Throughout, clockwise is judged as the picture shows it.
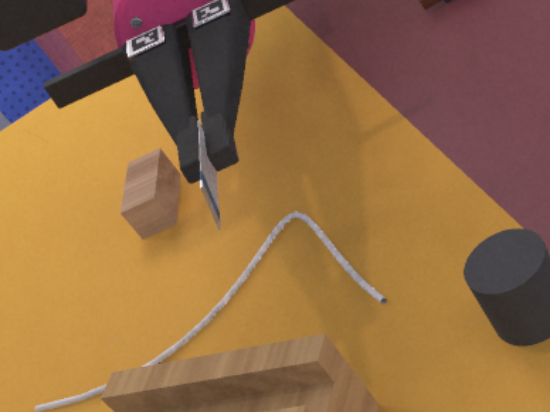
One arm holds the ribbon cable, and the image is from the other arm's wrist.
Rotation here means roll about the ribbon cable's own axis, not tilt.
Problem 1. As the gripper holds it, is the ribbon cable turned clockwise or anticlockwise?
clockwise
